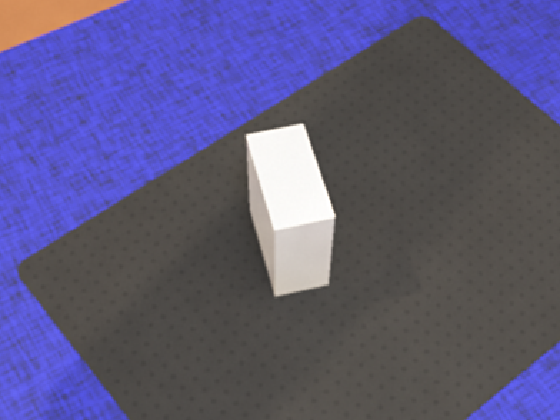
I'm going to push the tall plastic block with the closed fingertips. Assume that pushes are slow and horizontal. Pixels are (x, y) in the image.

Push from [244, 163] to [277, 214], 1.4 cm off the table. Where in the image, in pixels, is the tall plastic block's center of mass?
[288, 212]

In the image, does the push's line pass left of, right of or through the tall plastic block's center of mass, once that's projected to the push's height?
Through it

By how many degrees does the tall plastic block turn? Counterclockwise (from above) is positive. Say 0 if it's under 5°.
0
